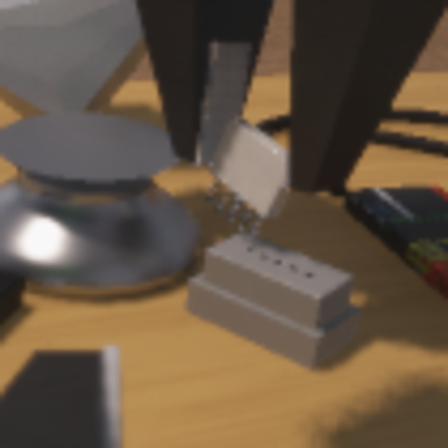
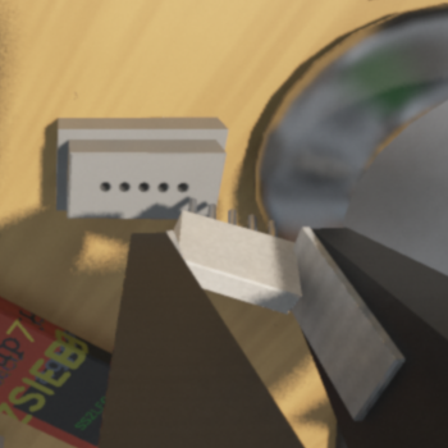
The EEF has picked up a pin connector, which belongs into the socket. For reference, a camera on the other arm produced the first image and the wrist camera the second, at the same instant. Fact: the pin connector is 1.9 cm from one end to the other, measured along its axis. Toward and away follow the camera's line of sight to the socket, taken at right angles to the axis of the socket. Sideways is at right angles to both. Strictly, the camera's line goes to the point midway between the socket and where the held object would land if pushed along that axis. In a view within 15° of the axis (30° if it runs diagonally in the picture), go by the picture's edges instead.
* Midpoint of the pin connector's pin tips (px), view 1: [229, 219]
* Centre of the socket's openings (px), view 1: [280, 262]
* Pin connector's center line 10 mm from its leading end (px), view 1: [248, 179]
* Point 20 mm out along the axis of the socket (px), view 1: [293, 169]
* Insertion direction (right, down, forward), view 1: [-0.07, 0.86, 0.50]
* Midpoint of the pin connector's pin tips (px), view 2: [232, 211]
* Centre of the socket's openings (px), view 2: [143, 187]
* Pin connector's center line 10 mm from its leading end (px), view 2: [232, 248]
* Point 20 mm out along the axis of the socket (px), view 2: [164, 243]
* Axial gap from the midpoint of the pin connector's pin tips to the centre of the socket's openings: 2.8 mm
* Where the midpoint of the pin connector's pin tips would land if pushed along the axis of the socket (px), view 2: [227, 205]
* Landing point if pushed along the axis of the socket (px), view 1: [227, 231]
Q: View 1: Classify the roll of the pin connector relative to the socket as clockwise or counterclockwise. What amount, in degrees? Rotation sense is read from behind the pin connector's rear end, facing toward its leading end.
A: Clockwise, 11°
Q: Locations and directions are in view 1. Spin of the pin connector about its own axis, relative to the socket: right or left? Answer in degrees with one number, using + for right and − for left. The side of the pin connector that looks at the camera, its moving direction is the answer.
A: -11
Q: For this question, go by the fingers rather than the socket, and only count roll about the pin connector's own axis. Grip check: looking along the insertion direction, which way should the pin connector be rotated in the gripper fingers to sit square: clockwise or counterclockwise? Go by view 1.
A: Counterclockwise
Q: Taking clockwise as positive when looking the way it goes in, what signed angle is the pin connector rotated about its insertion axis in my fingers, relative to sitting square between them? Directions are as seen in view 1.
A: 9°
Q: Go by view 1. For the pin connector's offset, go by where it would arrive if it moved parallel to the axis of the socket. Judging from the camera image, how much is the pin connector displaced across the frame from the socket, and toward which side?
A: 11.6 mm toward the left
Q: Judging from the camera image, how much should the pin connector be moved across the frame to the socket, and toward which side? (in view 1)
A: 11.6 mm toward the right
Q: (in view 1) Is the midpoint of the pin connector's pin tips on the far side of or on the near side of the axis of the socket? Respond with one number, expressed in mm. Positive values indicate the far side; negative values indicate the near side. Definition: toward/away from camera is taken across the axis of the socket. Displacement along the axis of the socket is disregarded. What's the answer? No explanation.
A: 10.8
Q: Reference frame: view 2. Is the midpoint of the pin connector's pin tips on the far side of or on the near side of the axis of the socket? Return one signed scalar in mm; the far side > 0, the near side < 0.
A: 10.8
